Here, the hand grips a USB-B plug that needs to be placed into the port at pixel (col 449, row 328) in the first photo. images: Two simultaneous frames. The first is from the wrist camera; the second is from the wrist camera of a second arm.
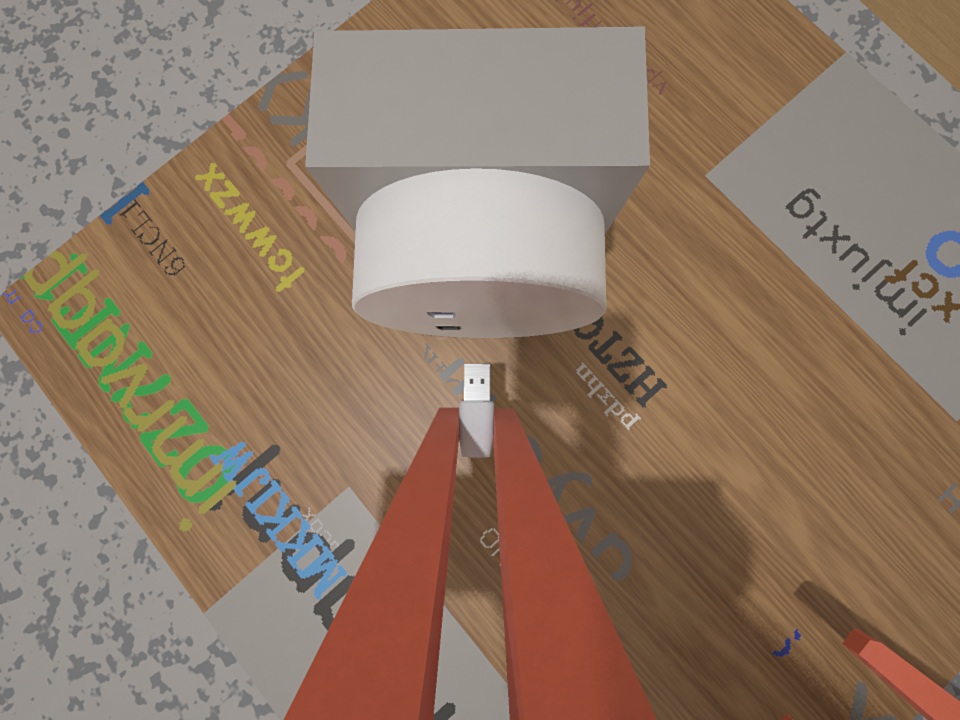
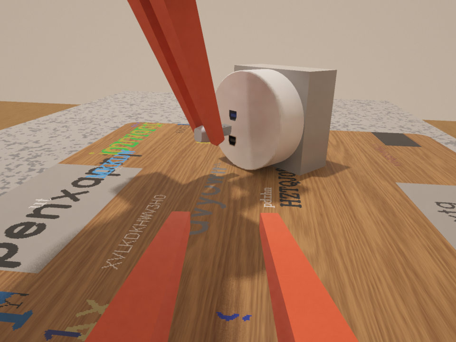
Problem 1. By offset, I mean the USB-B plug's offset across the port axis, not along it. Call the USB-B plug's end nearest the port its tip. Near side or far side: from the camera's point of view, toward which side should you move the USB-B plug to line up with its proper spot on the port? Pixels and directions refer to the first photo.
Far side
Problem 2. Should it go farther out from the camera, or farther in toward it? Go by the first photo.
Farther out from the camera, 15 mm.
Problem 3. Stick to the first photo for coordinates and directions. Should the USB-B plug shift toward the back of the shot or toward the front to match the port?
Toward the back
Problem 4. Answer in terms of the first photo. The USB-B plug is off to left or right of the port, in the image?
Right
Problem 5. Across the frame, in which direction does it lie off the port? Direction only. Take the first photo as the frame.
right
